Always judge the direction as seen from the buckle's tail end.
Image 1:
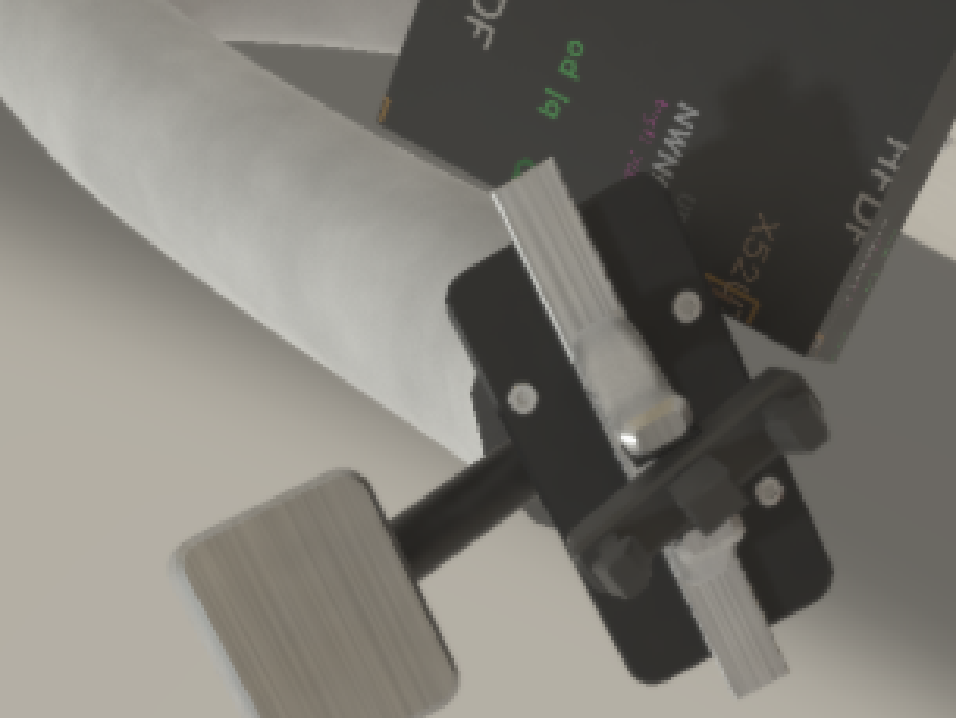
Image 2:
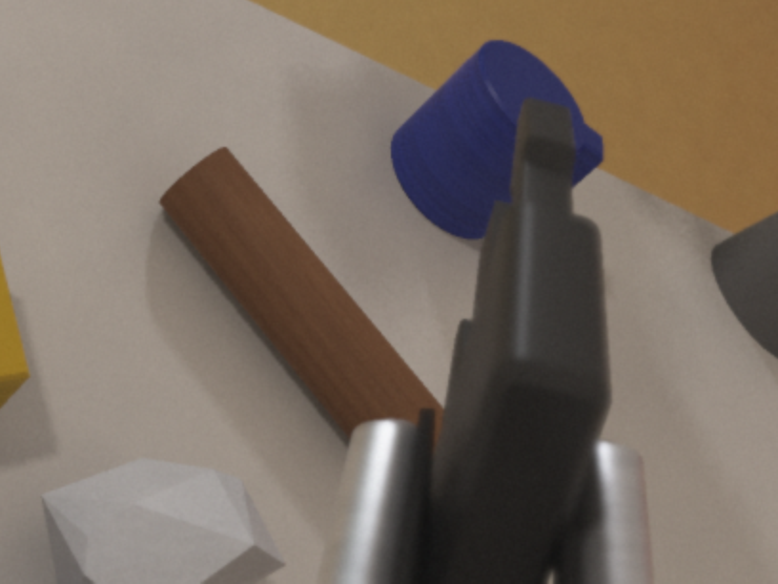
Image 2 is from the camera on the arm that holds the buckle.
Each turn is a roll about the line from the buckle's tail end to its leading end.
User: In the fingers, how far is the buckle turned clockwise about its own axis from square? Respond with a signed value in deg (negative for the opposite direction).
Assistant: 10.6
